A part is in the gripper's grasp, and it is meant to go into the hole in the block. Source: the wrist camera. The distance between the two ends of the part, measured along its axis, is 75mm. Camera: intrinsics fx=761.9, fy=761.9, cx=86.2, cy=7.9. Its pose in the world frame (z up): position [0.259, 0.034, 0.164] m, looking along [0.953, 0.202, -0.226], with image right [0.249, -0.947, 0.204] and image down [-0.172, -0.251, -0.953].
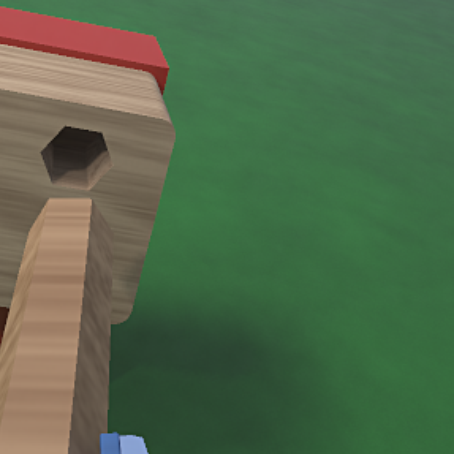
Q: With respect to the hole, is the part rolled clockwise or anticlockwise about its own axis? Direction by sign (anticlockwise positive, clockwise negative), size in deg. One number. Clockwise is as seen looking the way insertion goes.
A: 13

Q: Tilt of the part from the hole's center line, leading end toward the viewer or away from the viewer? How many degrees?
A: Away, 1°

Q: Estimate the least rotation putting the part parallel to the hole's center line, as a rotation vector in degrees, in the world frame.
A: [0, 0, 5]

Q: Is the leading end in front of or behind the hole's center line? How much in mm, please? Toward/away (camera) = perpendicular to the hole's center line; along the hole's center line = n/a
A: Behind, 3.8 mm

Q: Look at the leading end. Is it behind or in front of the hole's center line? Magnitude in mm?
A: Behind, 3.8 mm

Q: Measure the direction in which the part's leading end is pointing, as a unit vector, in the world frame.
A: [0.98, 0.20, 0.00]

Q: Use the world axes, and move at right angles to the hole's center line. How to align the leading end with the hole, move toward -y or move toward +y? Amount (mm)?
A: -y, 0.9 mm

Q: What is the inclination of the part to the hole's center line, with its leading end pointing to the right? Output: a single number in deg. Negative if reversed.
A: 5

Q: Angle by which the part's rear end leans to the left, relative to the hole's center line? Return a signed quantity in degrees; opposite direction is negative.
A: 5

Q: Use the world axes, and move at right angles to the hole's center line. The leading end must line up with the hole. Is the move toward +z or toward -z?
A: +z

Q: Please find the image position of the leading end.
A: (71, 232)

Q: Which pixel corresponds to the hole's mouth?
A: (76, 158)

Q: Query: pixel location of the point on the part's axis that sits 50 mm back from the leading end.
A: (44, 420)

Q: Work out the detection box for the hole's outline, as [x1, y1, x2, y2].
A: [41, 126, 111, 190]

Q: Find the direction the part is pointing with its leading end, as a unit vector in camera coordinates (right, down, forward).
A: [0.05, -0.22, 0.97]

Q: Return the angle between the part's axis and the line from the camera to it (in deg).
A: 29°

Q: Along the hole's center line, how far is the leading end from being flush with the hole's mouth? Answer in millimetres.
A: 25.8 mm

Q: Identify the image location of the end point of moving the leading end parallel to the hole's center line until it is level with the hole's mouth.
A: (69, 174)
